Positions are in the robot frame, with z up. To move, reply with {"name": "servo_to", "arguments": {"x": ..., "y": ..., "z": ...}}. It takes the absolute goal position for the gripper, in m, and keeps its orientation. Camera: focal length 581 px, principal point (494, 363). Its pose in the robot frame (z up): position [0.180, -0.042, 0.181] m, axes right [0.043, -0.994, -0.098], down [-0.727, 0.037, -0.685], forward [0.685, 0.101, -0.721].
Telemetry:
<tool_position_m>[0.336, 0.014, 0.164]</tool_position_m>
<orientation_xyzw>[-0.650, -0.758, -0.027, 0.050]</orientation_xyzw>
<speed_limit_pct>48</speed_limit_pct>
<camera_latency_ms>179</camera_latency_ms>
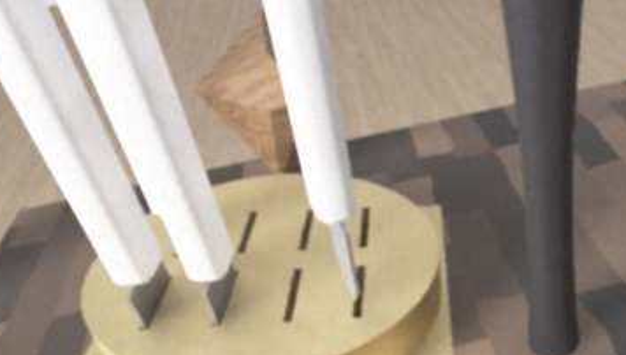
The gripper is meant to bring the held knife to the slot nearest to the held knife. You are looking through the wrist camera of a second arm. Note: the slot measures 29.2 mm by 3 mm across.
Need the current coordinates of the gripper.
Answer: [0.336, 0.014, 0.164]
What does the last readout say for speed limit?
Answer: 48%
